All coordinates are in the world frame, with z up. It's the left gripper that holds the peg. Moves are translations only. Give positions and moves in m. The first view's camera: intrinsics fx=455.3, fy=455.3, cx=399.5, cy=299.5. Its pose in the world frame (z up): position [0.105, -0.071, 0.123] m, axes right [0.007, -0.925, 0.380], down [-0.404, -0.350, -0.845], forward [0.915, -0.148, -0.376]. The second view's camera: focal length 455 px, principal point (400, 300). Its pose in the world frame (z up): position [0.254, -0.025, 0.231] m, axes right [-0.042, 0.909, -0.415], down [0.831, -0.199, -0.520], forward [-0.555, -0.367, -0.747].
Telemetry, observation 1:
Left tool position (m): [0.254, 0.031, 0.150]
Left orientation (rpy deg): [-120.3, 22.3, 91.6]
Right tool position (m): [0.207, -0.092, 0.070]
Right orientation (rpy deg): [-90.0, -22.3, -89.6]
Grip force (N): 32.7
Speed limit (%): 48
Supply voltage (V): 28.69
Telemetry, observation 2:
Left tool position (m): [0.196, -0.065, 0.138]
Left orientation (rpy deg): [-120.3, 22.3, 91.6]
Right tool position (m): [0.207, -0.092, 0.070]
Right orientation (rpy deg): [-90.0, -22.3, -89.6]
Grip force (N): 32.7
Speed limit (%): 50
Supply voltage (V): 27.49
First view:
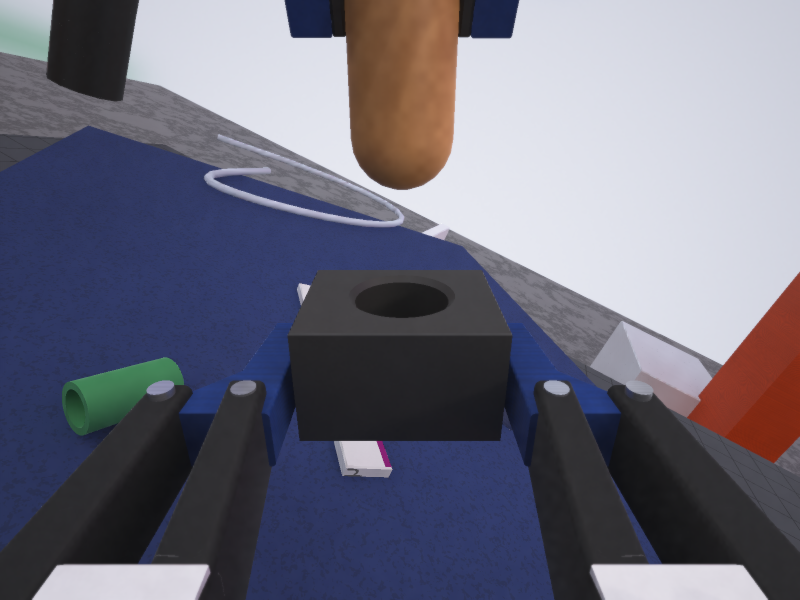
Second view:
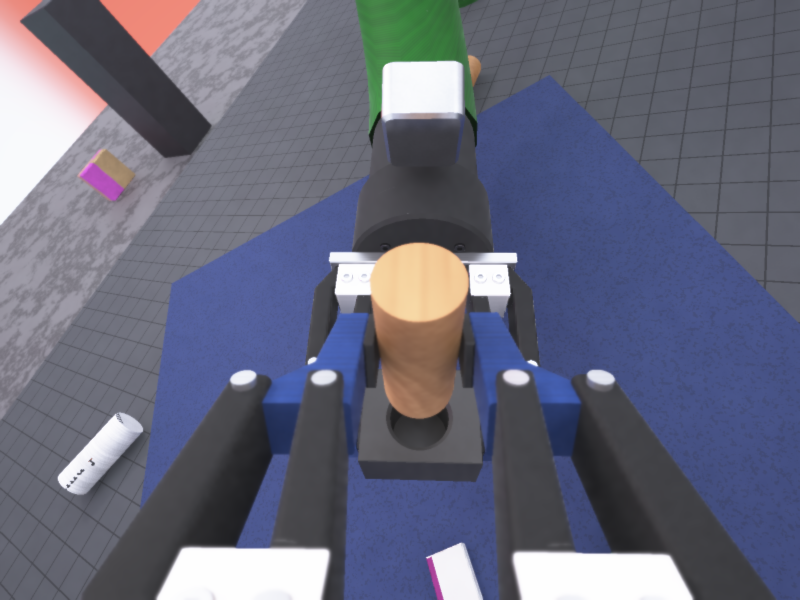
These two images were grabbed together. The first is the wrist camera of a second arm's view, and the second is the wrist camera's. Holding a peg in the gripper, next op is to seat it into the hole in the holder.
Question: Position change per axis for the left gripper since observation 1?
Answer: [-0.058, -0.096, -0.012]

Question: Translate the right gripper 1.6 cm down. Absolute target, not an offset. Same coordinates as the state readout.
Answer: [0.207, -0.092, 0.054]

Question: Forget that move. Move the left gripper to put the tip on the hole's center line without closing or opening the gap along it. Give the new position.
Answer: [0.194, -0.065, 0.138]
